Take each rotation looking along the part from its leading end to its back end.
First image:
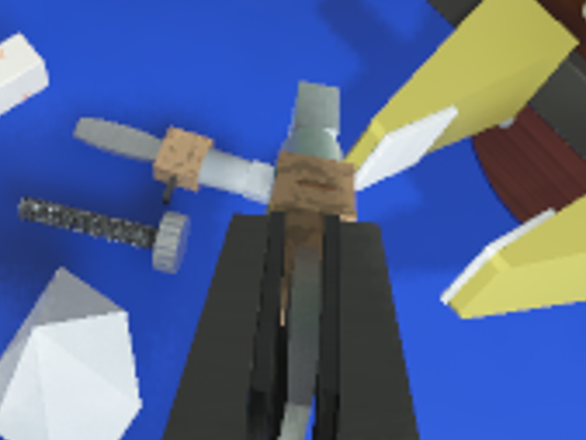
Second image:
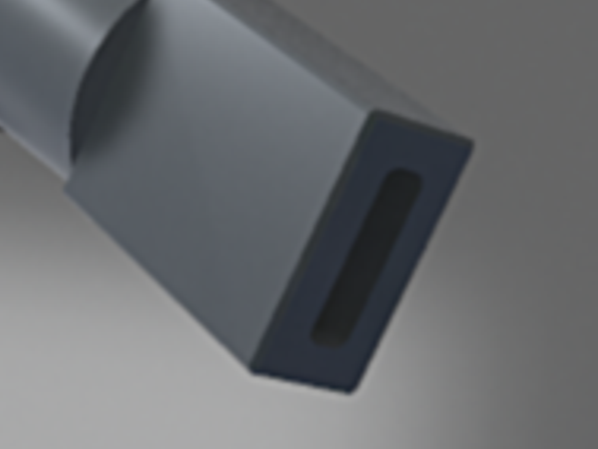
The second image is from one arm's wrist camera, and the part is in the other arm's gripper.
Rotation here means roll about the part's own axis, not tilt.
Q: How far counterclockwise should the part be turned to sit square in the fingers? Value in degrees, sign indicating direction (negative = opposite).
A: -7.1
